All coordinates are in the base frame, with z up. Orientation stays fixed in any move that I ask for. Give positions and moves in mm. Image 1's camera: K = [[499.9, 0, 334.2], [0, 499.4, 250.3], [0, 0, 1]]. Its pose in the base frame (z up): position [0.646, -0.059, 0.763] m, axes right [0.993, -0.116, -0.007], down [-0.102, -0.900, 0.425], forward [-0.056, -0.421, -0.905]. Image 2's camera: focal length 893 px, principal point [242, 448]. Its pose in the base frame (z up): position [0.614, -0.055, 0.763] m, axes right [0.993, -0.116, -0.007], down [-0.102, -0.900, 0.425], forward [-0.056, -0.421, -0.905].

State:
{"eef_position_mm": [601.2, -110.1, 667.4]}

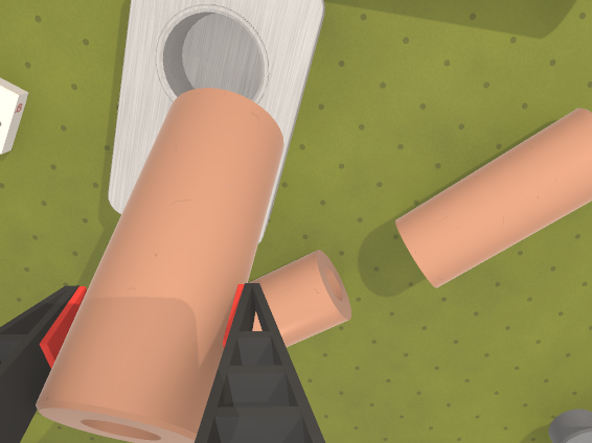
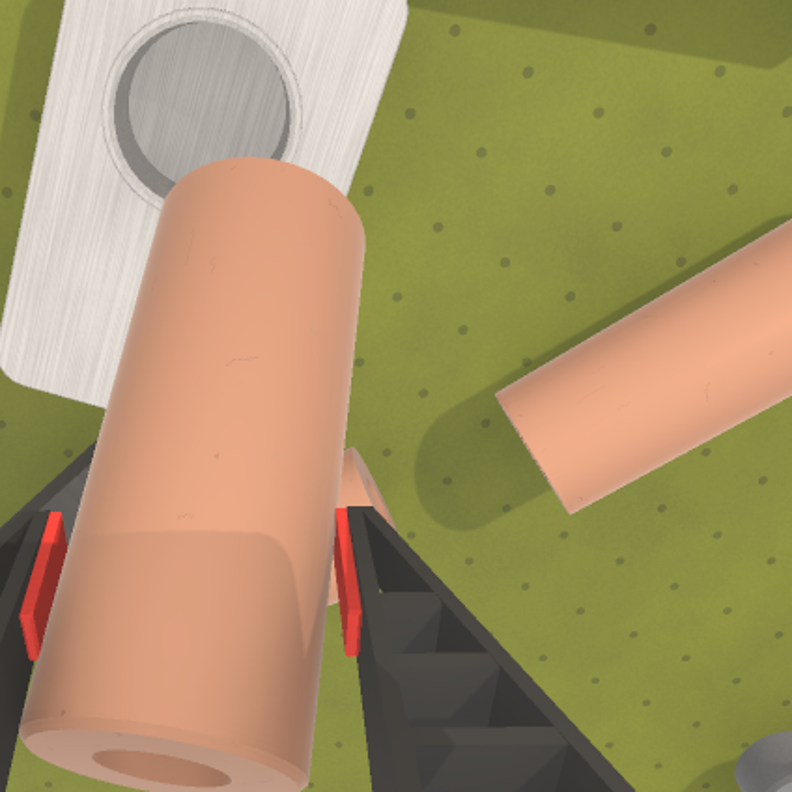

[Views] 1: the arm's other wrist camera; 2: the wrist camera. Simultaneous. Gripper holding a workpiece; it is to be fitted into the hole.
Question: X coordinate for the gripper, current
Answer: 601.2 mm
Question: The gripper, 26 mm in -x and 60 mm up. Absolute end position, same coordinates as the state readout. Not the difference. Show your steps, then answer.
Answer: Now at [601.2, -110.1, 667.4]
Move by [-26.0, 0.0, 60.0]
x: 601.2 - 26.0 = 575.2
y: -110.1 + 0.0 = -110.1
z: 667.4 + 60.0 = 727.4
Answer: [575.2, -110.1, 727.4]
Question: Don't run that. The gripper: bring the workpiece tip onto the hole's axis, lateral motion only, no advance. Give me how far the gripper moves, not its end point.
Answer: [-8.7, 15.5, 0.0]
